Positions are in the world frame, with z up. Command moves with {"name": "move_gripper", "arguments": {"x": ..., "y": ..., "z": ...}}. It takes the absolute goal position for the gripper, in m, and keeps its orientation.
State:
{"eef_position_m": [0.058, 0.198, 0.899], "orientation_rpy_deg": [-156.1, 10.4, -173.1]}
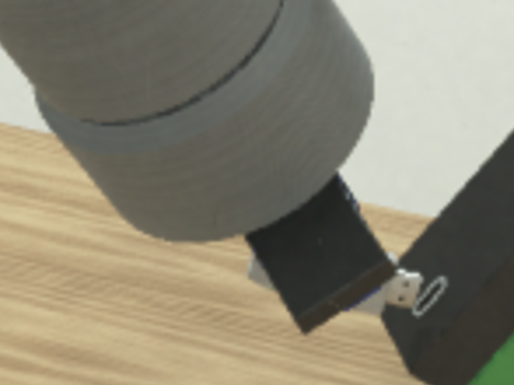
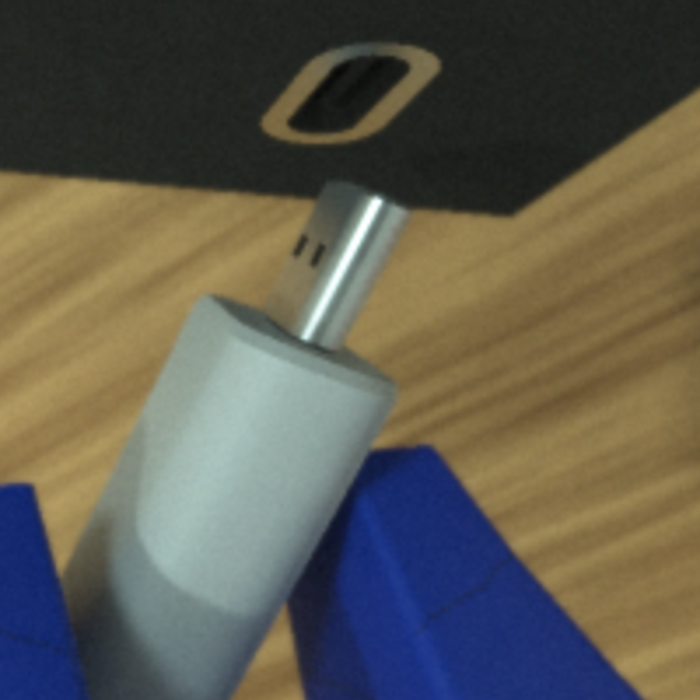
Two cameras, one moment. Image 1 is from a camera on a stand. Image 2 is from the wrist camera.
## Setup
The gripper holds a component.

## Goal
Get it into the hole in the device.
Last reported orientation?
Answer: [-156.1, 10.4, -173.1]
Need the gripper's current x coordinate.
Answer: 0.058
